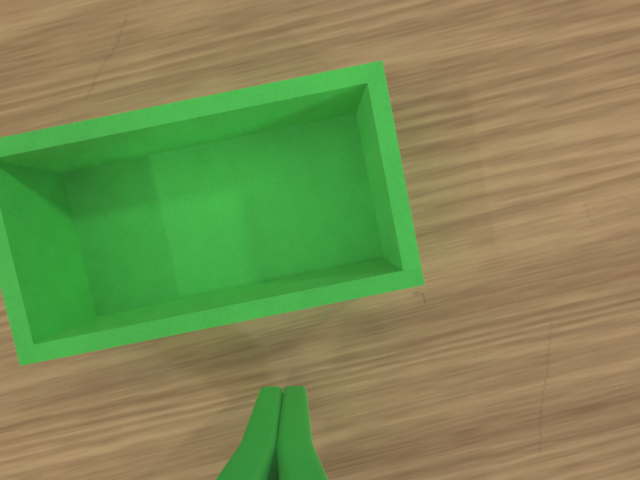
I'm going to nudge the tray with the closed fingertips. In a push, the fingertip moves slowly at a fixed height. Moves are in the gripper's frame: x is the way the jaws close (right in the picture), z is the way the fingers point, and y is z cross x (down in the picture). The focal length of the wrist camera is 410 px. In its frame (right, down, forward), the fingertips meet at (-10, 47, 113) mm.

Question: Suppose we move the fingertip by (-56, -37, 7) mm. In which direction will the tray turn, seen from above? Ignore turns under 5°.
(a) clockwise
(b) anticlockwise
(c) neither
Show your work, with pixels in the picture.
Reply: The push goes from (283, 409) to (73, 277).
In the picture, it goes mostly left.
The center of mass is at (217, 216).
The push's line passes below the center of mass.
Pushing left, below the center of mass, turns it clockwise.
Answer: a
